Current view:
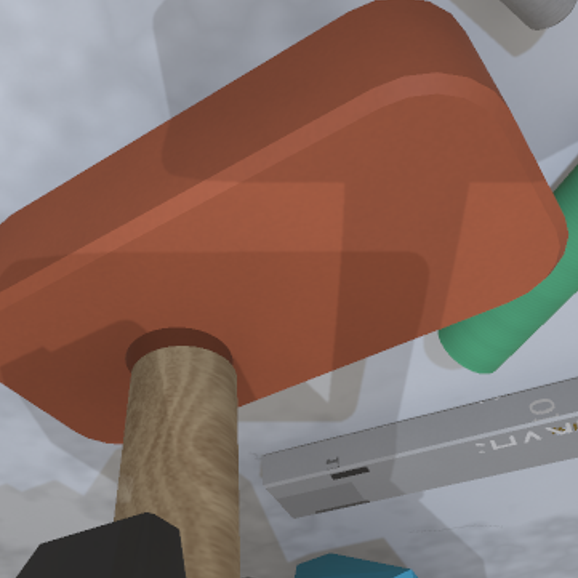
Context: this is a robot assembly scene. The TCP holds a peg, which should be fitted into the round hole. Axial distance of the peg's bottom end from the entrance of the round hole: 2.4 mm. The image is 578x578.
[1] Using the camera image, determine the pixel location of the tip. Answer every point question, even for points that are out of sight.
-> (184, 378)

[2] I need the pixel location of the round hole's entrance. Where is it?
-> (179, 361)

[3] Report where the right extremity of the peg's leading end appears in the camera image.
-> (236, 381)

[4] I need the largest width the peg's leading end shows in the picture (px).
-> 106

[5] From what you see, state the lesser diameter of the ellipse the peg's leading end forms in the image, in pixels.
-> 63

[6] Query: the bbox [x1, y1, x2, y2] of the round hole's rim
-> [125, 327, 232, 392]

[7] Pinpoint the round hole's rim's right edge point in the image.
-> (232, 364)

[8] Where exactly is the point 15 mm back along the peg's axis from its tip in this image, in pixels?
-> (179, 469)

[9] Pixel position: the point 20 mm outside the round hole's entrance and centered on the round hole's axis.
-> (172, 483)

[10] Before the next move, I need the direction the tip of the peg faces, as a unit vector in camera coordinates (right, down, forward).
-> [0.01, -0.65, 0.76]

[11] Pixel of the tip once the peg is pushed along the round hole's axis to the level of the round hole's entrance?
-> (184, 366)

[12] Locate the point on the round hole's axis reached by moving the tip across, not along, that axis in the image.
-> (178, 374)

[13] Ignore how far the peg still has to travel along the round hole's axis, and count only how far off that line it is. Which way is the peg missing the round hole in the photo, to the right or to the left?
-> It's missing it to the right.

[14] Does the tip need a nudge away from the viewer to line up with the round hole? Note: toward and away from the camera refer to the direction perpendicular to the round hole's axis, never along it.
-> no
